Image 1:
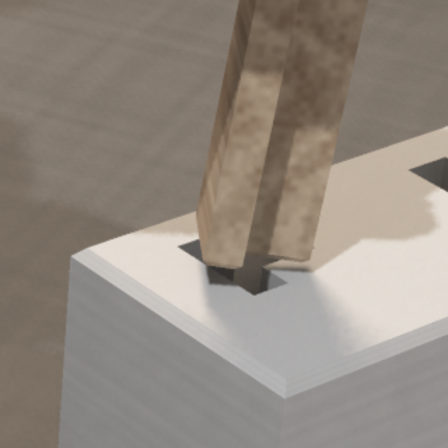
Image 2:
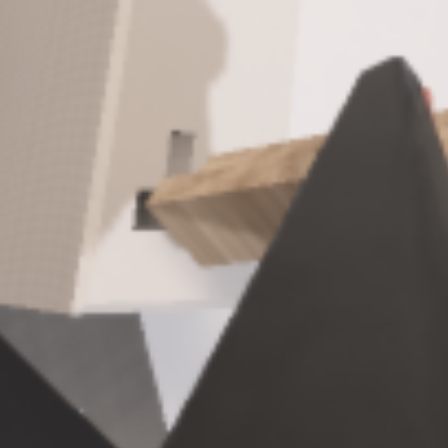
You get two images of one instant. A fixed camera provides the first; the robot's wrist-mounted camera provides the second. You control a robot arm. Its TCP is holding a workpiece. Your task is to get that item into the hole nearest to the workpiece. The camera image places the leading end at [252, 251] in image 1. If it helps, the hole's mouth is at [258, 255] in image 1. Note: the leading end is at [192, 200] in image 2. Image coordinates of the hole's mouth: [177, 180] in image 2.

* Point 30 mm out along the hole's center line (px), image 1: [282, 29]
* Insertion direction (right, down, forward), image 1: [-0.06, 0.85, 0.52]
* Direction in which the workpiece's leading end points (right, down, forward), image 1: [-0.17, 0.88, 0.44]
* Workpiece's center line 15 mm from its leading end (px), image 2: [267, 187]
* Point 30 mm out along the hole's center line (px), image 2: [332, 184]
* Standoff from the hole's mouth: 2.0 mm
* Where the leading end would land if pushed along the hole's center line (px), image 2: [182, 199]
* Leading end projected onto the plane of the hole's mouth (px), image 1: [251, 266]
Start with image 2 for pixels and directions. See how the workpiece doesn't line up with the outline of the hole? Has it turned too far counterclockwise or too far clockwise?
clockwise
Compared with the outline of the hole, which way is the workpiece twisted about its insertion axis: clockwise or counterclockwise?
It's twisted clockwise.
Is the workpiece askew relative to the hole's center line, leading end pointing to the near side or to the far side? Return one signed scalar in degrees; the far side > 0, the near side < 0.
0
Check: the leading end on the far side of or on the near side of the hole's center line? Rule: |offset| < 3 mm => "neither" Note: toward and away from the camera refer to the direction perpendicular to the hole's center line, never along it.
neither
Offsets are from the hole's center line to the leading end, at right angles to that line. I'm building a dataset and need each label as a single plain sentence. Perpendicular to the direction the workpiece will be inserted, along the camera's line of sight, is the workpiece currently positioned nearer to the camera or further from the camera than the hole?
It is positioned further from the camera.
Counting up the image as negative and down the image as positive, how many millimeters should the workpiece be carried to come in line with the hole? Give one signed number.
-2.7 mm
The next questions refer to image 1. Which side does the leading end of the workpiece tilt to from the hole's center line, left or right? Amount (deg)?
Left, 6 deg
